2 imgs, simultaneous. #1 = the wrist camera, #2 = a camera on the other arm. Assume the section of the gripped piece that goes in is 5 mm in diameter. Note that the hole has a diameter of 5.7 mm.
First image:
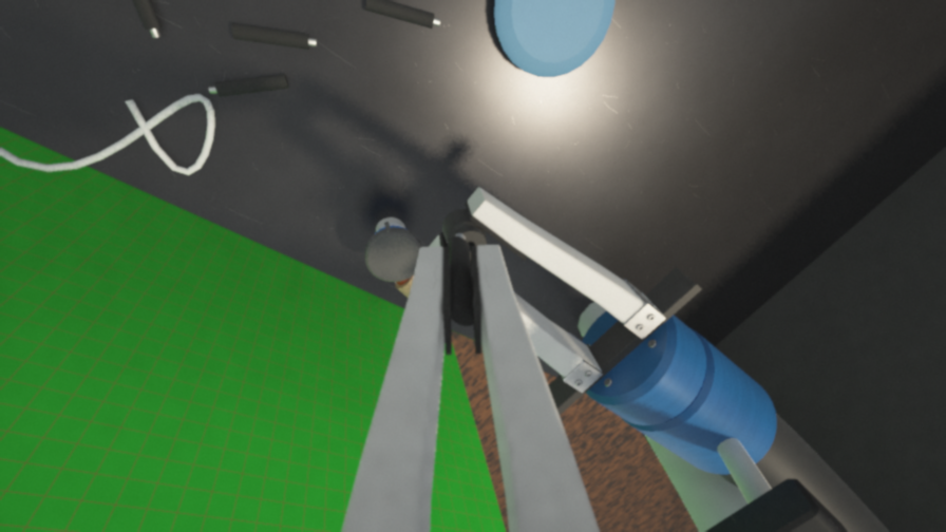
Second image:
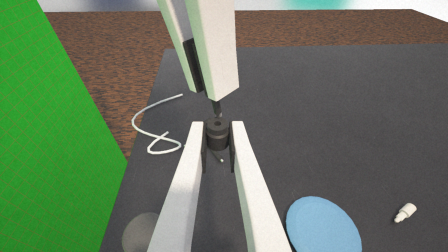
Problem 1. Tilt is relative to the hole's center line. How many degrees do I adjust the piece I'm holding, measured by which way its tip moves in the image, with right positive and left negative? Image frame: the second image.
-10°

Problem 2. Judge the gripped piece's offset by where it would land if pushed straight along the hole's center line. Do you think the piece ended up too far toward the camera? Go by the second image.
No

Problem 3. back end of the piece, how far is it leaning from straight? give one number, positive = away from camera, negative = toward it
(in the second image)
+4°

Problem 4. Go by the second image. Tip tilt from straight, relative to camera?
4° toward the camera.

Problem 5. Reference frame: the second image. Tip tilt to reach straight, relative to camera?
4° away from the camera.

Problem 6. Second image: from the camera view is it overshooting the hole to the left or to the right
to the right

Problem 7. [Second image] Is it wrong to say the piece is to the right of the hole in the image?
No
